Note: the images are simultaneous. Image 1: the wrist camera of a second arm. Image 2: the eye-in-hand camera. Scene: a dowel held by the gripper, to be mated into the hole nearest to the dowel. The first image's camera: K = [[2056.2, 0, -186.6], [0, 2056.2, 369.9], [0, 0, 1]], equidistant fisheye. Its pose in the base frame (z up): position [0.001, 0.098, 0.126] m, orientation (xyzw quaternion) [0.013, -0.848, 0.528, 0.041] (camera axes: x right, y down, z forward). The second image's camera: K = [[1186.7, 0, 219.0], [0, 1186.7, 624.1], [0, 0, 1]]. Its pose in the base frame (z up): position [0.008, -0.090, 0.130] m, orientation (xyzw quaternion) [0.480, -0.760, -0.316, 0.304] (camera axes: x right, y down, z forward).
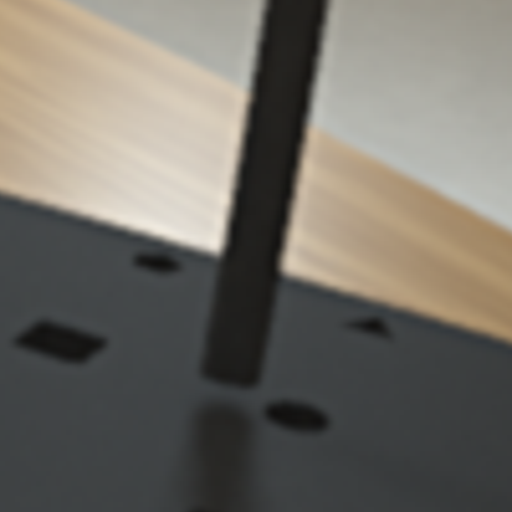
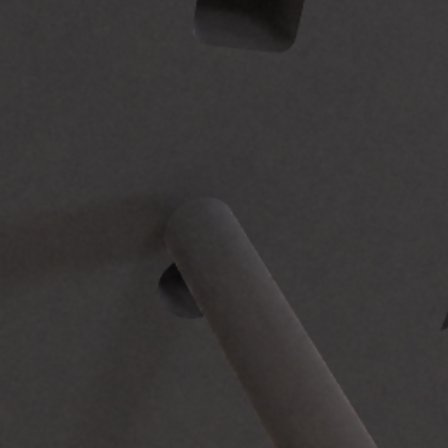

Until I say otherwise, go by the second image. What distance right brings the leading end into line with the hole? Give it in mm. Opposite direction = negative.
-1.6
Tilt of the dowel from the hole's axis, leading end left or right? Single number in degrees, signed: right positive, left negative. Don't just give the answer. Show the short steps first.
Leading end at (199, 231)
20 mm back along its center line: (281, 372)
If it were straight, that would be at (239, 381)
The difference has a component of 43.2 px right
At about 13.26 px/mm, that's 43.2 / 13.26 = 3.3 mm
Its back end leans asin(3.3 / 20) = 9° that way, so its leading end points left
=> -9
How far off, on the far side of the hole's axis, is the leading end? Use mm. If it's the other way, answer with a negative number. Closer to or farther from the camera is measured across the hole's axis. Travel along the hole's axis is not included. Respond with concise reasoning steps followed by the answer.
The second image: leading end at (199, 231), hole at (195, 287)
The first image: leading end at (229, 377), hole at (297, 416)
Let g be the gap along the axis, d the offset away from the second image's camera, and s the offset to the right in the second image
s ≈ 1.6 mm
In the second image it looks -4.4 mm out along the axis: 0.59 g + 0.81 d - 0.01 s = -4.4
In the first image it looks 2.4 mm out along the axis: 0.9 g + 0.07 d + 0.42 s = 2.4
Solving: g = 2.5 mm, d = -7.2 mm
=> -7.2
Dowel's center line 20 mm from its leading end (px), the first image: (265, 181)
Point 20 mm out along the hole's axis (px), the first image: (334, 230)
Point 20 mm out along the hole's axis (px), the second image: (230, 433)
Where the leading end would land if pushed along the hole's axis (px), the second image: (195, 215)
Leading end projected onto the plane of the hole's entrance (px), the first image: (225, 399)
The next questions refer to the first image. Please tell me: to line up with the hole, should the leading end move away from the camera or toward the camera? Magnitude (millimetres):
0.6 mm toward
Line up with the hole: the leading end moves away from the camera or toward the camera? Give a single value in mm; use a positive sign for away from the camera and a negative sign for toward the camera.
-0.6
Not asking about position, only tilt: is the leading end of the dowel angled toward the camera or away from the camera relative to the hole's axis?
Toward
